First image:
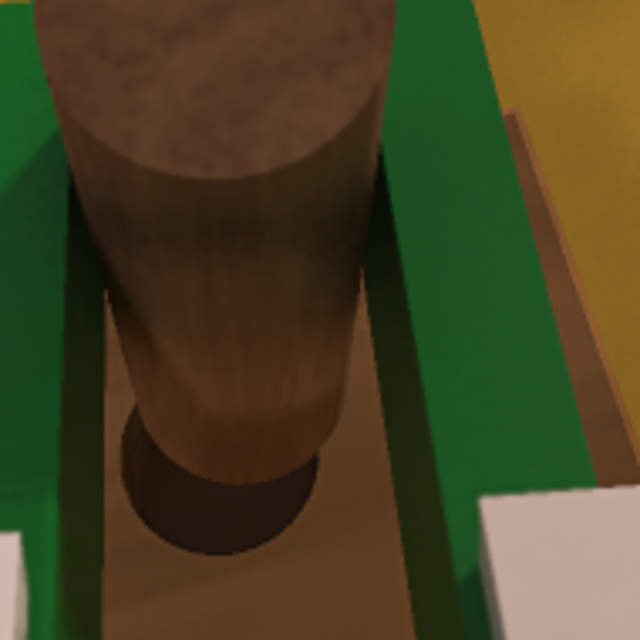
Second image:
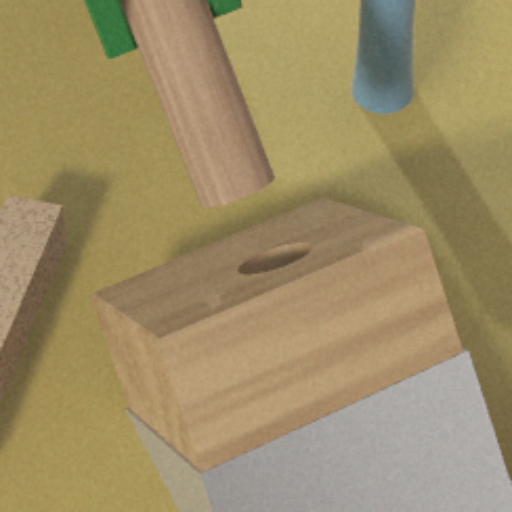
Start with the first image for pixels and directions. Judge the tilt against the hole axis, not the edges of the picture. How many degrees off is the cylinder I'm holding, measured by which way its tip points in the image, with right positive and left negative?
-3°
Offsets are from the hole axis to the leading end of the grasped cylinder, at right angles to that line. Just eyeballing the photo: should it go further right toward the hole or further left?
It should go further left.
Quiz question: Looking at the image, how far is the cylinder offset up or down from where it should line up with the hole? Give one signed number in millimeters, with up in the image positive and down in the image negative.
+2.9 mm
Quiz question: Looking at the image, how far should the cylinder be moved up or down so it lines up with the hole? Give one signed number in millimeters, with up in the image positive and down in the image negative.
-2.9 mm
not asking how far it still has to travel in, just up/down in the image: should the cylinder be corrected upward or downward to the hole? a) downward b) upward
a
